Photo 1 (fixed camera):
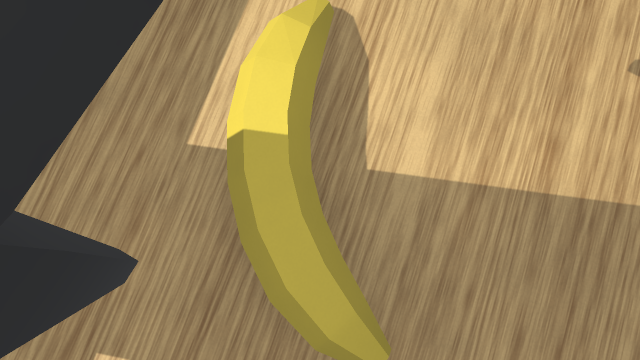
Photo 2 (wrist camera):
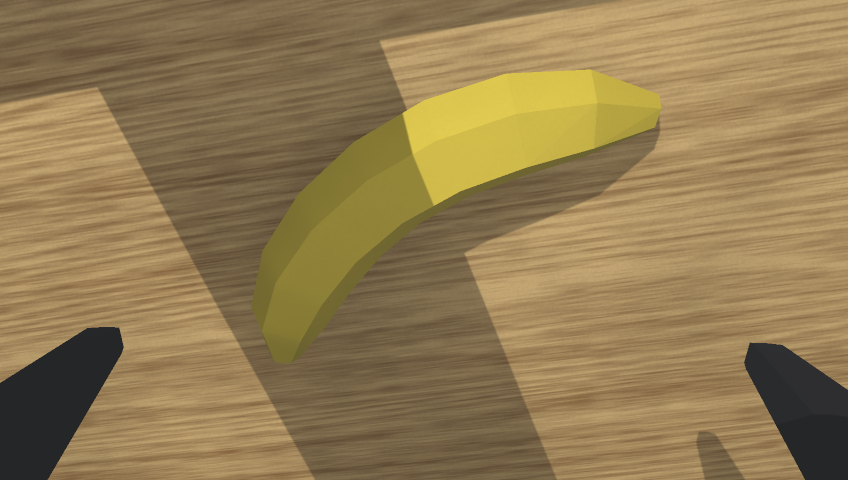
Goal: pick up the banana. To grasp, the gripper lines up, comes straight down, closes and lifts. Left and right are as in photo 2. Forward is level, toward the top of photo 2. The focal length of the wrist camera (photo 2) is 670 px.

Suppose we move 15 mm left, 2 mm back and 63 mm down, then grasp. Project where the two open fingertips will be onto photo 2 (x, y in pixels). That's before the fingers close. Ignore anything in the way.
(169, 198) and (582, 207)

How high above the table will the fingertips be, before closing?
23 mm

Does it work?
No
